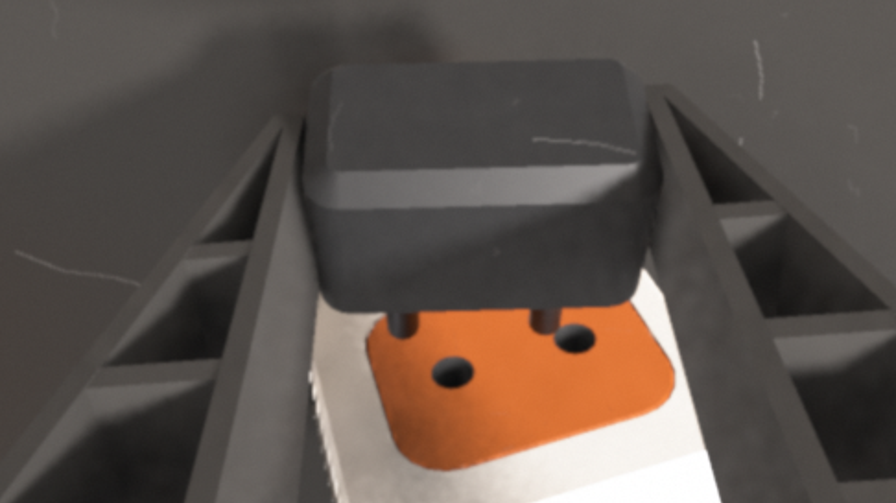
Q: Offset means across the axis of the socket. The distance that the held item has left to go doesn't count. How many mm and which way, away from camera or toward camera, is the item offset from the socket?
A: 6.9 mm toward the camera.

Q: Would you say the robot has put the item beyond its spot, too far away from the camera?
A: No

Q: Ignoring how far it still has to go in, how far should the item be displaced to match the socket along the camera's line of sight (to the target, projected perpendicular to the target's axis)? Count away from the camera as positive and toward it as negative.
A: +6.9 mm

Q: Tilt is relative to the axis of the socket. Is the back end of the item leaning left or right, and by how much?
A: Right, 4.2°

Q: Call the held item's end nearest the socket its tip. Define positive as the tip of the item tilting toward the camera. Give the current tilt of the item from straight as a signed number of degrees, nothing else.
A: -15.0

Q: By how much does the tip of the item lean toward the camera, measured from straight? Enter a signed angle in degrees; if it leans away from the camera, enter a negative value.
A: -15.0°

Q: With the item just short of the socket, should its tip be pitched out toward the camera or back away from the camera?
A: Out toward the camera

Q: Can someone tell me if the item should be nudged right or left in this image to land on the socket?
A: It should be nudged right.

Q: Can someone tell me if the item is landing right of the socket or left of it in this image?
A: It's landing left of it.

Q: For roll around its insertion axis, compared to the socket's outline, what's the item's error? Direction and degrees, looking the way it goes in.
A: Clockwise 15.0°

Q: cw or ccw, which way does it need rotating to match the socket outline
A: ccw

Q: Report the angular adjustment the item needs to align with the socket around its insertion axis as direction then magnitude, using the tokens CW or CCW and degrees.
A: CCW 15.0
